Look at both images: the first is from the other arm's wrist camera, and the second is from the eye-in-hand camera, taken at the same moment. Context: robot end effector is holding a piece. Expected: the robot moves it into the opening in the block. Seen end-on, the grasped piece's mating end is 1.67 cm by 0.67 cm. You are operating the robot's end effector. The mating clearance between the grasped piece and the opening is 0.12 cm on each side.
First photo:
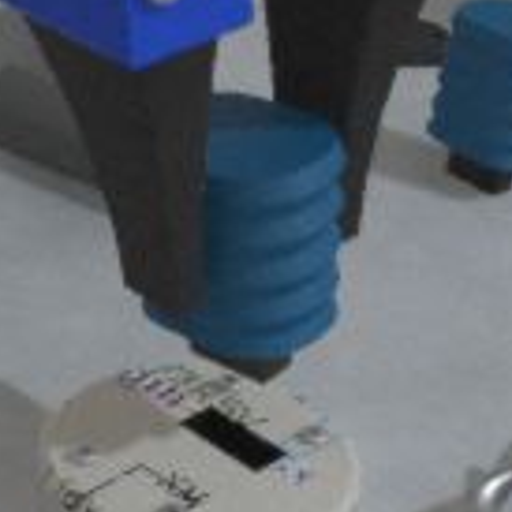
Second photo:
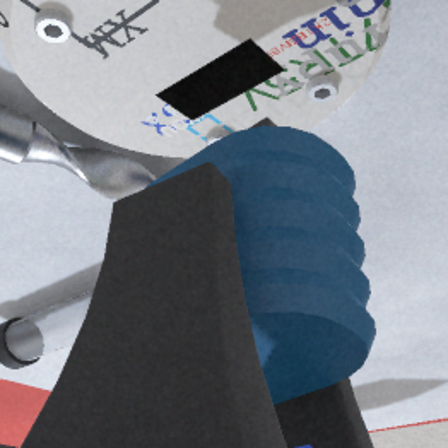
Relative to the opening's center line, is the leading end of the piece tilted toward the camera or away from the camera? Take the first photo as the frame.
away

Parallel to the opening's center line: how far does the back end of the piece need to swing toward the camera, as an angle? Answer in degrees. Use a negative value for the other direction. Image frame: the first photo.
-2.8

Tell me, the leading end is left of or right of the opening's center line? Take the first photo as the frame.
left

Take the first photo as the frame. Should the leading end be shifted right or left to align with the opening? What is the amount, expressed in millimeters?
right, 0.8 mm

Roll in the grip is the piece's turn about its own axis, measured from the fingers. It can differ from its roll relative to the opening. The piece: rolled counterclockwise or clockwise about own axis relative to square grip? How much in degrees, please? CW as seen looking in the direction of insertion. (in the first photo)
counterclockwise, 10.7°

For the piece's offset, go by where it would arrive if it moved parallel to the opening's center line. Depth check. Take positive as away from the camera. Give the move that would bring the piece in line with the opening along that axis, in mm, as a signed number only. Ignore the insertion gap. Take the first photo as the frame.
-2.3

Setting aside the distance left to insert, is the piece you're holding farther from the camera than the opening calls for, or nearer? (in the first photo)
Farther
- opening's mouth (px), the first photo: (233, 438)
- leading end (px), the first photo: (239, 360)
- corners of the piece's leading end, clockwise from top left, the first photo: (192, 353), (216, 336), (288, 367), (263, 385)
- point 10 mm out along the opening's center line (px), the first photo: (240, 386)
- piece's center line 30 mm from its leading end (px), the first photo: (235, 175)
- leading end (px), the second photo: (238, 154)
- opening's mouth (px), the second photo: (218, 82)
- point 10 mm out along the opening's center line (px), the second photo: (221, 137)
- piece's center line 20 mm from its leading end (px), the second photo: (243, 266)
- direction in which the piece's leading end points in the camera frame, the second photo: [-0.03, -0.88, 0.47]
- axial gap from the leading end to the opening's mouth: 13.3 mm
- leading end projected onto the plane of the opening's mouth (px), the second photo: (234, 81)
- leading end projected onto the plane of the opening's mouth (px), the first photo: (229, 430)
